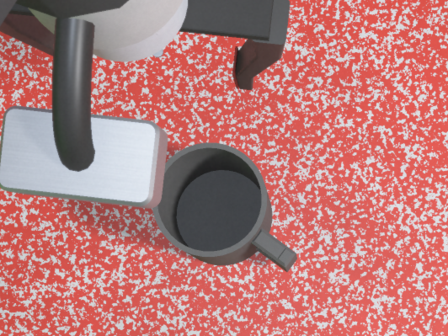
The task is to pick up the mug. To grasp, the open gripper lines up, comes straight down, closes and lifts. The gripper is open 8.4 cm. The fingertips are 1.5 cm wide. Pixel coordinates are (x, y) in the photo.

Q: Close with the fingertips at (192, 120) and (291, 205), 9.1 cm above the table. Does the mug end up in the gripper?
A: No
